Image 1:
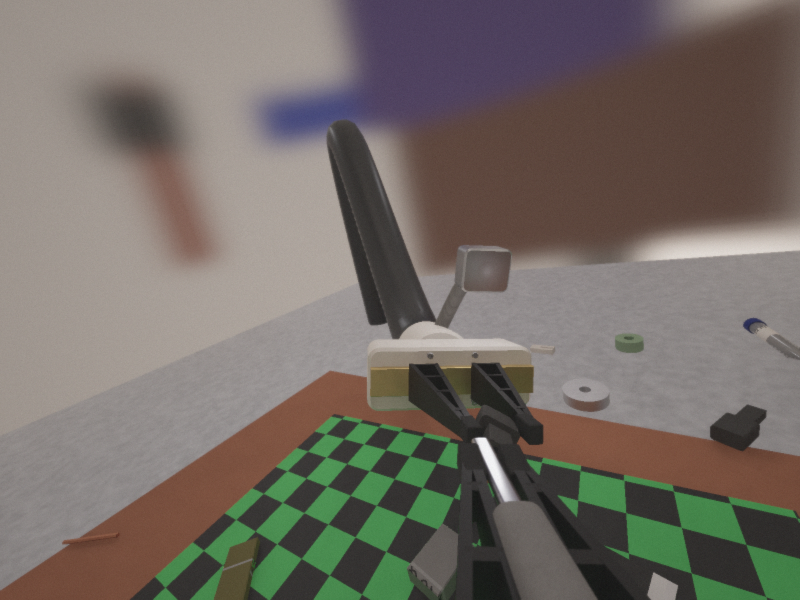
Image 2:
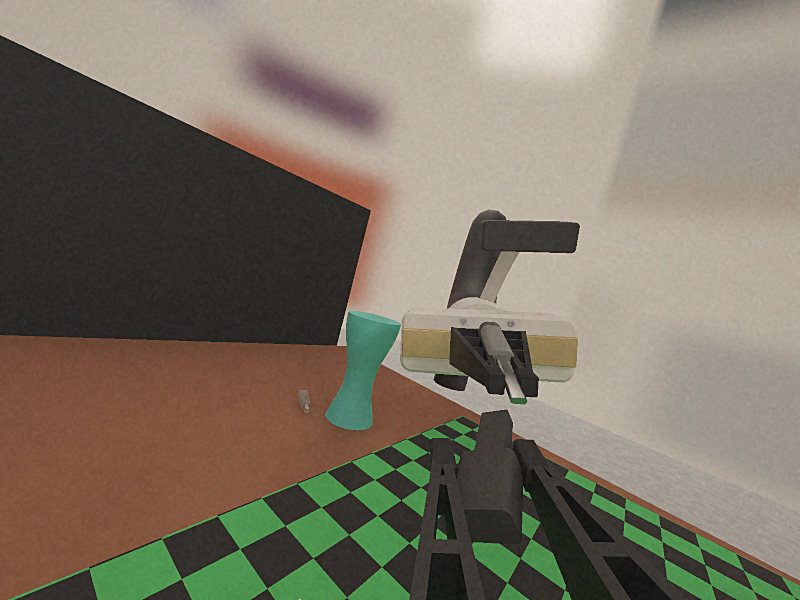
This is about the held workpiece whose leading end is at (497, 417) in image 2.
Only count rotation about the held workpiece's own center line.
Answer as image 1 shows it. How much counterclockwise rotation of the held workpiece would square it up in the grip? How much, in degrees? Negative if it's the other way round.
26.4
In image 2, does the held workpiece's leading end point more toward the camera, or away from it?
Away
